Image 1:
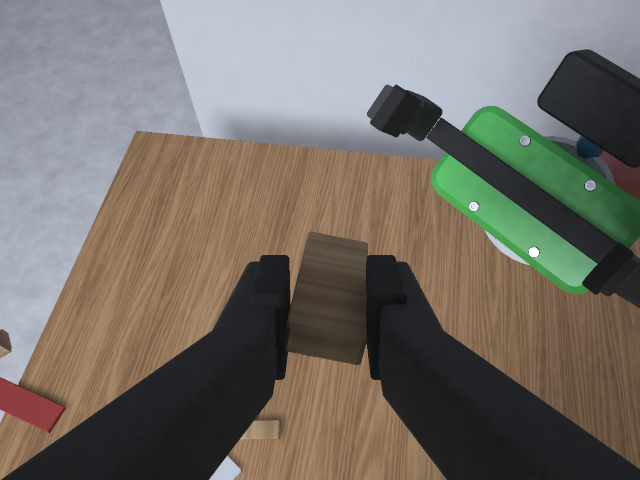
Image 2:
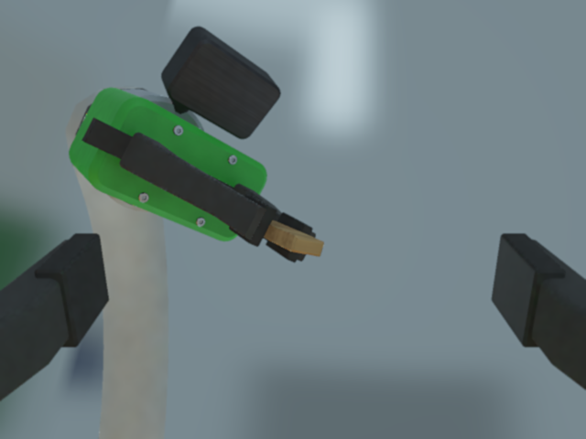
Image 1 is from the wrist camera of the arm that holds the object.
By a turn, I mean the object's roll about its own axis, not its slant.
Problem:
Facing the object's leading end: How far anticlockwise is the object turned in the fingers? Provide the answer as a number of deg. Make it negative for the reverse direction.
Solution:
11

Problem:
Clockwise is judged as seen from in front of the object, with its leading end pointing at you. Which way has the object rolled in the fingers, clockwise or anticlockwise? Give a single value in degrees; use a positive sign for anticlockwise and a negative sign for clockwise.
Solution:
11
